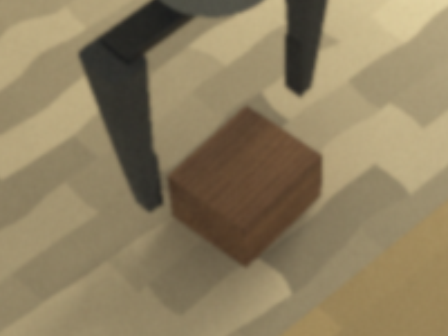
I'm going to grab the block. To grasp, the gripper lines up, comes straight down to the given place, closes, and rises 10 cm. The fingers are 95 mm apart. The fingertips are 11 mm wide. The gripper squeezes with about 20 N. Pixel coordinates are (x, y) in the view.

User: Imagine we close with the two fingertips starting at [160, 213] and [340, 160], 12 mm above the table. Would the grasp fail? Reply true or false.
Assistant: false
